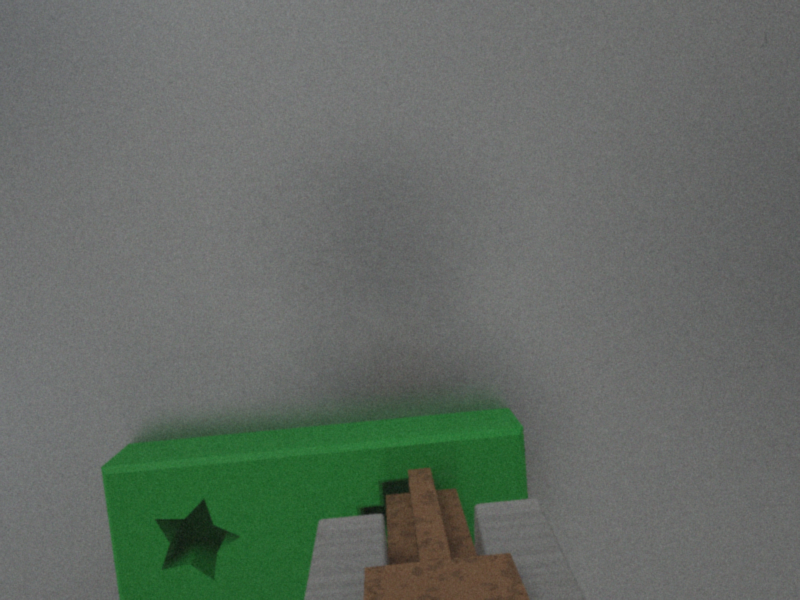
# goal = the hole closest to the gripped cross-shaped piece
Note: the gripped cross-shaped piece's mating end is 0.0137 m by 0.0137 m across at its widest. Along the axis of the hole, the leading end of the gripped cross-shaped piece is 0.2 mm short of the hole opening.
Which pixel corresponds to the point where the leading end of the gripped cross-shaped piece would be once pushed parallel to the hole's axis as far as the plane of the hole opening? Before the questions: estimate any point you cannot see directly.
[421, 502]
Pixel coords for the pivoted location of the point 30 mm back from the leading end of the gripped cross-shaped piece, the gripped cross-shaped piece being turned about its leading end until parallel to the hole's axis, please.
[436, 587]
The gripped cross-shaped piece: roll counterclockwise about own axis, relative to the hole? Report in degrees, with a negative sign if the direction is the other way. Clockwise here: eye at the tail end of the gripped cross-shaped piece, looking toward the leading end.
0.0
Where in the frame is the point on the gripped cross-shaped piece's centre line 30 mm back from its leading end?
[436, 587]
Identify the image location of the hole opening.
[401, 520]
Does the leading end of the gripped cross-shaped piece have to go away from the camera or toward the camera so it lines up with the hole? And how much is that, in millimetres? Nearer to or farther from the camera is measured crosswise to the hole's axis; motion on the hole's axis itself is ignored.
Away, 3.1 mm
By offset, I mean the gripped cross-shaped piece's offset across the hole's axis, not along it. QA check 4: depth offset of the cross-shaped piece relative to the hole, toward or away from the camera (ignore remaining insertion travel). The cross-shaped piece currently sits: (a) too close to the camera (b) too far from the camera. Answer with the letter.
a
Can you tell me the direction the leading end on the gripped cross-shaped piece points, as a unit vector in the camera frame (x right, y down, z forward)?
[-0.04, -0.10, 0.99]
